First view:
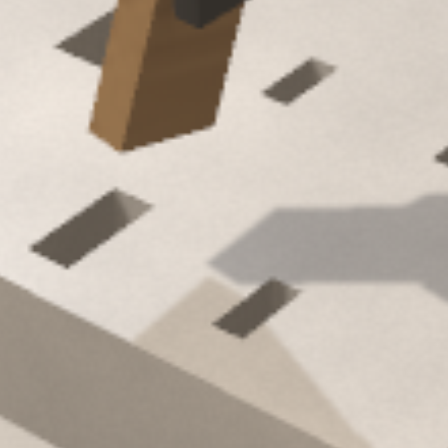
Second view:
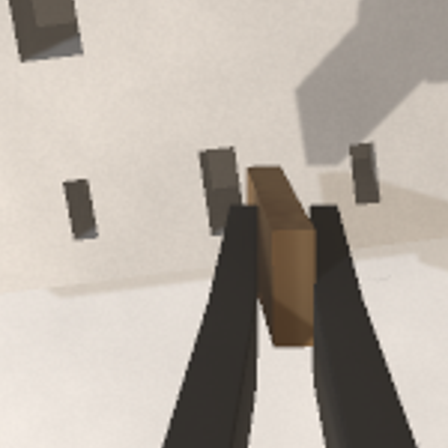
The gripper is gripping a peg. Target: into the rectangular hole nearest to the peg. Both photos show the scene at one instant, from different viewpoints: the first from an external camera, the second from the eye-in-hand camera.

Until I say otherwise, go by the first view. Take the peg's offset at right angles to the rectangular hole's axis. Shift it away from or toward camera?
Away
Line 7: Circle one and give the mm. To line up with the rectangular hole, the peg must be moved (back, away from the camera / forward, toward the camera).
Back, away from the camera, 2.5 mm
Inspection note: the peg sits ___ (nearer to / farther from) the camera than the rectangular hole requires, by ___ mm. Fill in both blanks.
Nearer to, 2.5 mm
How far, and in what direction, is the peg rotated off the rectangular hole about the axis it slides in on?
7 degrees clockwise
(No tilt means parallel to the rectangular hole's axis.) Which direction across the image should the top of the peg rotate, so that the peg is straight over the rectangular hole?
Left
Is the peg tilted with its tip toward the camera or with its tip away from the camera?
It's tilted 6° with its tip toward the camera.
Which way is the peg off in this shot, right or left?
It's off to the right.
